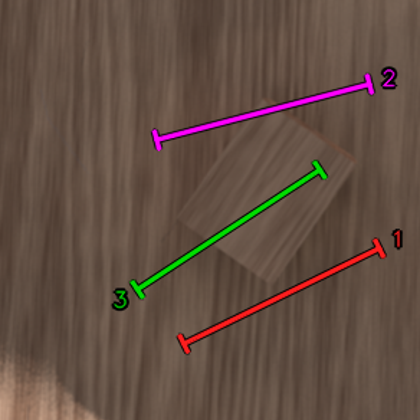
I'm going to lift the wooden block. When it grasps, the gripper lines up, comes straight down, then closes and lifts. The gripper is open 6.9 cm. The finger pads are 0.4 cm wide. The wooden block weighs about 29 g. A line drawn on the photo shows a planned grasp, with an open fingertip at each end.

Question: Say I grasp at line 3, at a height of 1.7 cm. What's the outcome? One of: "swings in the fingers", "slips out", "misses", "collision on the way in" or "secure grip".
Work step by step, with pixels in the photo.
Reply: Open fingertips: (137, 289) and (319, 169)
Way in: a finger hits the wooden block at (322, 177).
Answer: collision on the way in
